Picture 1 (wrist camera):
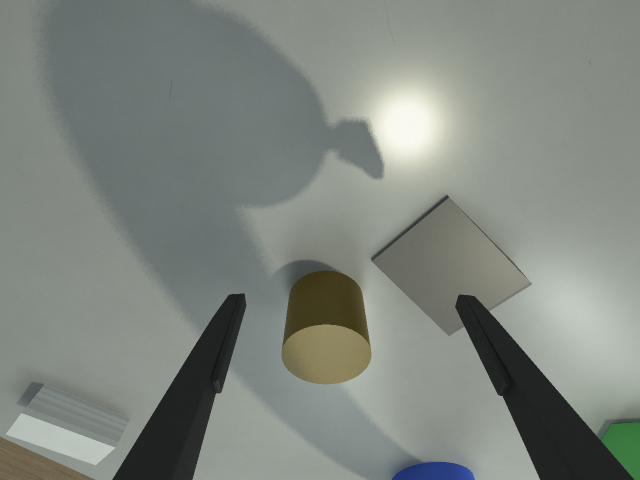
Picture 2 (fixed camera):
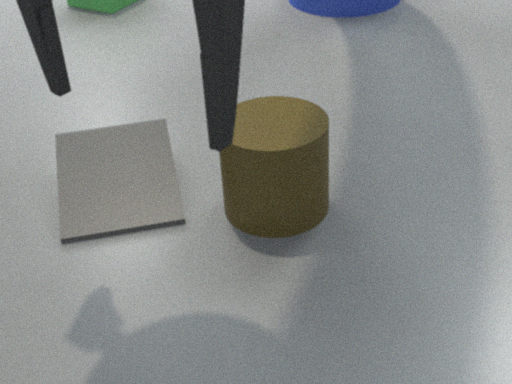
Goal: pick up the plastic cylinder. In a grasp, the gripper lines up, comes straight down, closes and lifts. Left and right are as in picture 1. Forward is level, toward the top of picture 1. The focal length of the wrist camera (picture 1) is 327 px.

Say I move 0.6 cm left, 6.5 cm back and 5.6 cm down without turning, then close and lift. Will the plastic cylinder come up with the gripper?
Yes.

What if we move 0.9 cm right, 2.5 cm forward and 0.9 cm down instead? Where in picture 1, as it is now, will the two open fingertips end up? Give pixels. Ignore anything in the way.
(269, 224) and (491, 224)

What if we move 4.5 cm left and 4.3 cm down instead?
(167, 235) and (326, 236)

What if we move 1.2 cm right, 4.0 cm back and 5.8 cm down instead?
(295, 283) and (426, 284)
